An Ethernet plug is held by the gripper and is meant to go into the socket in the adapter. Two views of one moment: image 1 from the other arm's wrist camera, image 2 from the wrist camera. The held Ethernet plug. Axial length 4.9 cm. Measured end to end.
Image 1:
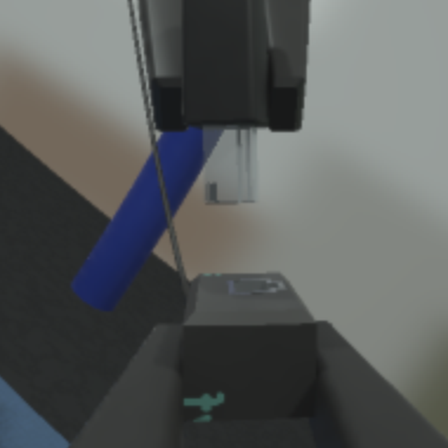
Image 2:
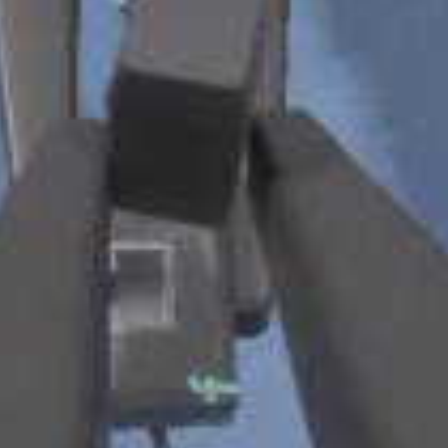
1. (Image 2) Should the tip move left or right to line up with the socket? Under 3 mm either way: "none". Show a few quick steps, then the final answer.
Tip at (176,209), socket at (141,286)
Gap along the axis ≈ 17.8 mm
Pushed straight in, it lands at (172,254)
Its miss has a component of 29.7 px right
Scale that way ≈ 6.91 px/mm
Offset = 29.7 / 6.91 = 4.3 mm
Answer: Left
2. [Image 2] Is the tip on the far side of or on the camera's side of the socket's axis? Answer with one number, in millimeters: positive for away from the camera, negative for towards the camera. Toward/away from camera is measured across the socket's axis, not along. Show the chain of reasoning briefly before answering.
Image 2: tip at (176,209), socket at (141,286)
Image 1: tip at (228,202), socket at (251,286)
Let g be the gap along the axis, d the offset away from image 2's camera, and s the offset to the right in image 2
s ≈ 4.3 mm
In image 2 it looks 10.6 mm out along the axis: 0.32 g + 0.95 d - 0.04 s = 10.6
In image 1 it looks 16.5 mm out along the axis: 0.98 g - 0.19 d = 16.5
Solving: g = 17.9 mm, d = 5.3 mm
Answer: 5.3
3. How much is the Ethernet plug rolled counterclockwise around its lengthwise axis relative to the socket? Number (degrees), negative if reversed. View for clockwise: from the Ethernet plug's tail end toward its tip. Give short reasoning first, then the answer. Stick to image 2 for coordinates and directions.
Across its tip, its midline runs from (143,203) to (208,216)
Matched to the socket, that would run from (142,210) to (209,208)
So it's rolled about 15° clockwise
Answer: -15
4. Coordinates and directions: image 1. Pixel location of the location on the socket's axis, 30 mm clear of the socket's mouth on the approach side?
(250,141)
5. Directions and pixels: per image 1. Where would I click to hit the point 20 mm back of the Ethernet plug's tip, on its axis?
(226,101)
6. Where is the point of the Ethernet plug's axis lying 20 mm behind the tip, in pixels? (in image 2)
(182,148)
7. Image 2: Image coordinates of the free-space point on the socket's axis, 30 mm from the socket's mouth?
(142,210)
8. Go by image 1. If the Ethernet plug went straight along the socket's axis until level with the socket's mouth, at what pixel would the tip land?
(228,291)
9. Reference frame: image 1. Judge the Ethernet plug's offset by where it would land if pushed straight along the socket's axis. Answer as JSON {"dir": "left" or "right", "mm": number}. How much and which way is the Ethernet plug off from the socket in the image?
{"dir": "left", "mm": 4.5}
